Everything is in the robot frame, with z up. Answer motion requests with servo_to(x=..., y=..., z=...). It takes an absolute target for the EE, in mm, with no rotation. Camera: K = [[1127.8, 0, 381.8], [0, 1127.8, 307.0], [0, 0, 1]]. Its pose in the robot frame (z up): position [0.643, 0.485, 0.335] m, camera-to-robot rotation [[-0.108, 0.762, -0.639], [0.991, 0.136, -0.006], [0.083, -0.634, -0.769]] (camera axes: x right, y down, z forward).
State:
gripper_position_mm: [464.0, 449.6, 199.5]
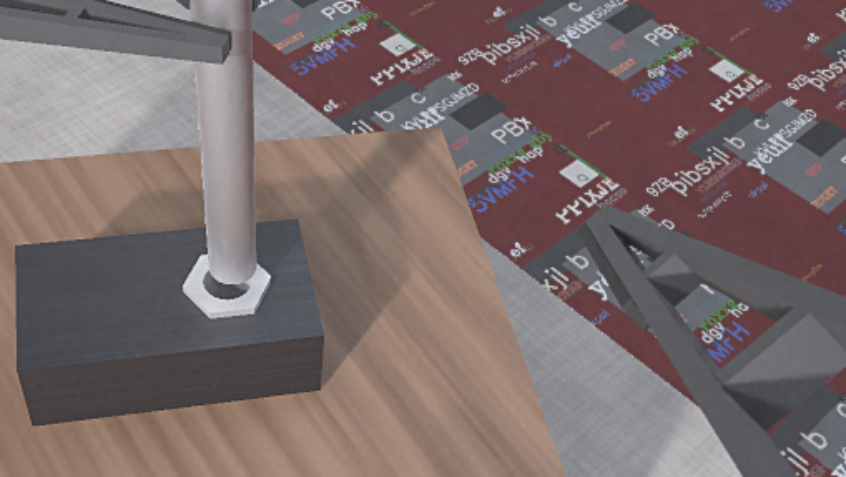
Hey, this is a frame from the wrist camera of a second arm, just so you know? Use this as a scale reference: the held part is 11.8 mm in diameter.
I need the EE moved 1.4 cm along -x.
servo_to(x=450.0, y=449.6, z=199.5)
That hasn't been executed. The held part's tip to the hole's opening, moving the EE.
servo_to(x=465.3, y=448.4, z=194.9)
